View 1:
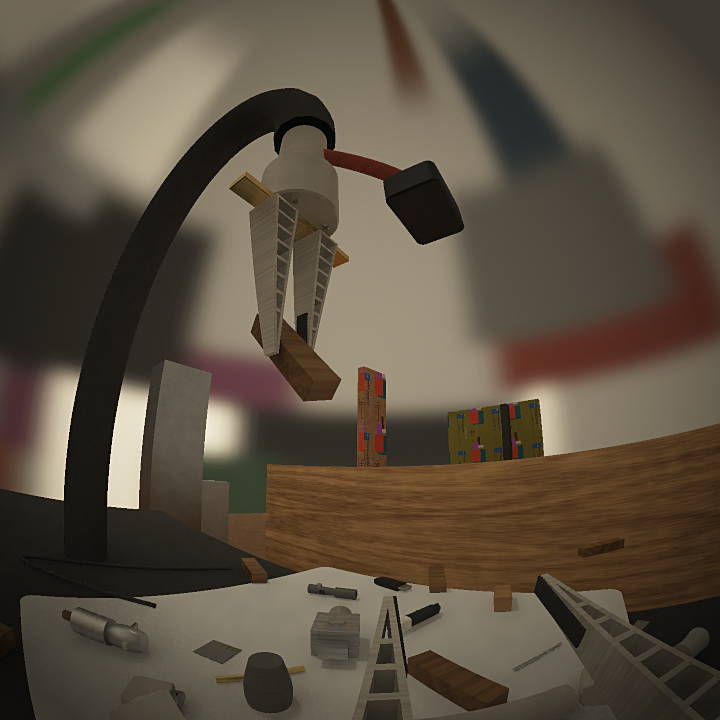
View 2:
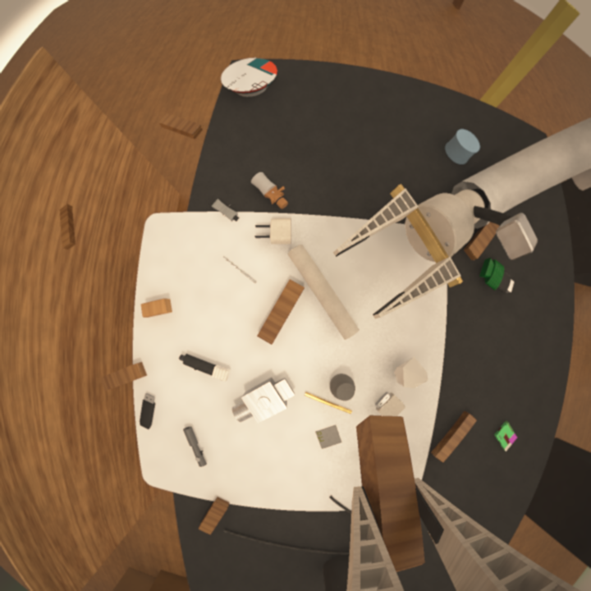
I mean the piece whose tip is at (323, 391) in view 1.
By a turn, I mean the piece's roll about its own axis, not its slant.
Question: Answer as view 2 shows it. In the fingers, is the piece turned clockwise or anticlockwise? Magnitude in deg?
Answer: 17° clockwise
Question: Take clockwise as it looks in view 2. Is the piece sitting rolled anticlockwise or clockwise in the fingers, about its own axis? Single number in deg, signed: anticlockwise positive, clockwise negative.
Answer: -17
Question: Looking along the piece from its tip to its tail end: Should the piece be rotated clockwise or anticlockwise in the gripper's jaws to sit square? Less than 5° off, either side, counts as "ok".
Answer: clockwise
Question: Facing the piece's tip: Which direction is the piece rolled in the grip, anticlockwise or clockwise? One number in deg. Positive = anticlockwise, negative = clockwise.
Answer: 17
